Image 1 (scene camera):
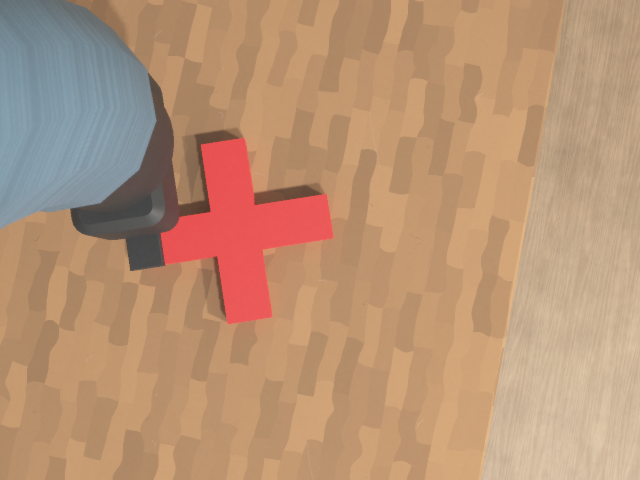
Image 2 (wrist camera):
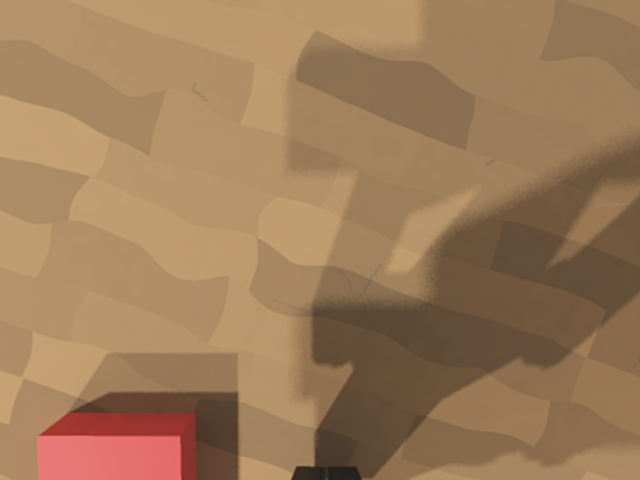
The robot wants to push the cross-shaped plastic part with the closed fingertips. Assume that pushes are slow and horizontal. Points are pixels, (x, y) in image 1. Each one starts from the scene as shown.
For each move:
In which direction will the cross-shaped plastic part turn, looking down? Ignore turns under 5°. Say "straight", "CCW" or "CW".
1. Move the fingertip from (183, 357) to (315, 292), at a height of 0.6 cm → CCW
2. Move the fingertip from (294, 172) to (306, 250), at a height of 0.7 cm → CW
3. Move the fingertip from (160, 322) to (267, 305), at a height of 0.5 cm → CCW
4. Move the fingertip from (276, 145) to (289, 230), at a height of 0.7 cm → CW
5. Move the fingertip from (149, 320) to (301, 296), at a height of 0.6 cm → CCW
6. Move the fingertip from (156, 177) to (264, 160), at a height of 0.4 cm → CW
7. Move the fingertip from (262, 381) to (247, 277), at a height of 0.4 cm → straight
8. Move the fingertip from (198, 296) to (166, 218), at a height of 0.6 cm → CW
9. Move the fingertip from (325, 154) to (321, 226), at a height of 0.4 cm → CW
